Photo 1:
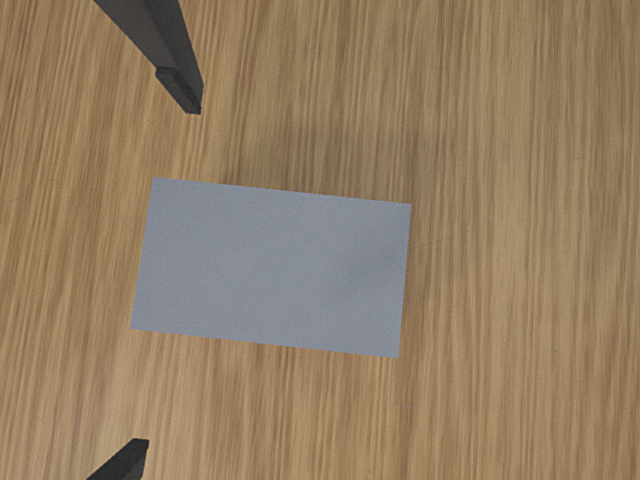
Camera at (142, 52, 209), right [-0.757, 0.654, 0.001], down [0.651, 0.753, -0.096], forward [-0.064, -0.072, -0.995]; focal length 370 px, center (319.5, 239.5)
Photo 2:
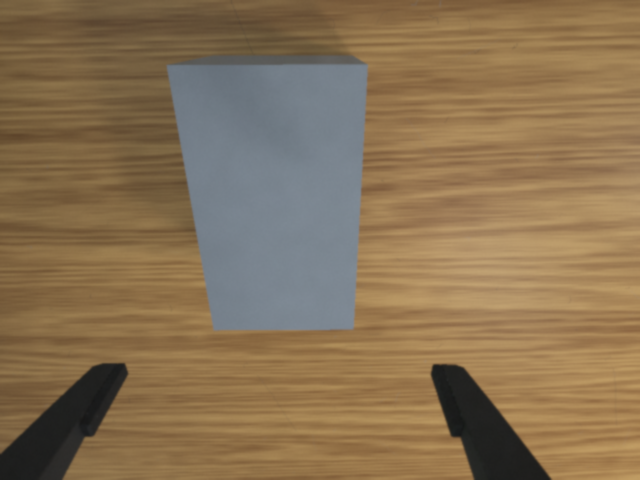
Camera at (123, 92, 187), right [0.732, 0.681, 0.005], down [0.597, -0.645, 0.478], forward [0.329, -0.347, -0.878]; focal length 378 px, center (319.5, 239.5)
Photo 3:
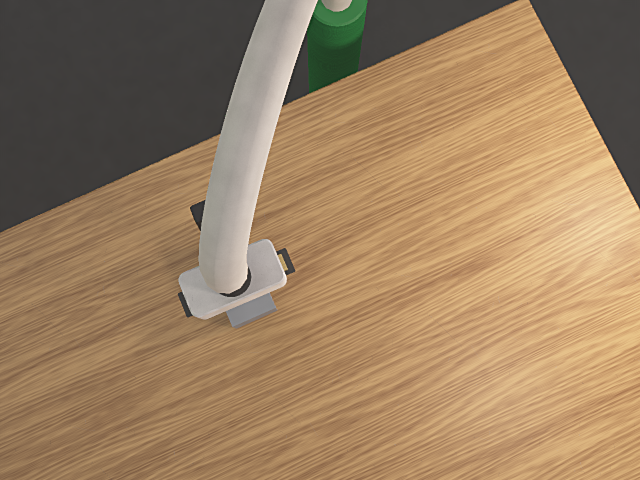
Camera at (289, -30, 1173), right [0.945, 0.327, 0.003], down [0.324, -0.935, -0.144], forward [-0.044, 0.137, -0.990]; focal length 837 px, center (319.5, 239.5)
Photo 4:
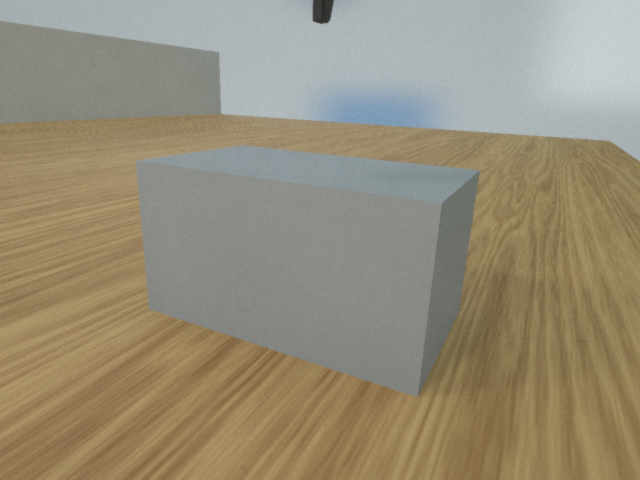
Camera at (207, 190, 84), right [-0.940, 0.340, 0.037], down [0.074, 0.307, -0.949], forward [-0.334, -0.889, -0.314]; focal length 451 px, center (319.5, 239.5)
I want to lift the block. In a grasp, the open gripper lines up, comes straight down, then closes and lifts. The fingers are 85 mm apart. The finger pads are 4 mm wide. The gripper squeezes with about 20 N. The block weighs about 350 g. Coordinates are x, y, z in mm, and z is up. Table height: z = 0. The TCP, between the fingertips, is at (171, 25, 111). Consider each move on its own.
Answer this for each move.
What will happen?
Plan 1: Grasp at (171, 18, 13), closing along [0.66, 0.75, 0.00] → It's held firmly, and lifts cleanly.
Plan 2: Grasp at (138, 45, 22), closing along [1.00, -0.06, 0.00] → A finger hits the block on the way in.
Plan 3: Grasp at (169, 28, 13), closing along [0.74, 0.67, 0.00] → It's held firmly, and lifts cleanly.
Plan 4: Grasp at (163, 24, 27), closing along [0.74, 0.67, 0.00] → It's held firmly, and lifts cleanly.
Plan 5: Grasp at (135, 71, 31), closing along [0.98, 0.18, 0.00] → It slips out as the fingers close.
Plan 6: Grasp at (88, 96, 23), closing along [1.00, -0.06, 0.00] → A finger hits the block on the way in.
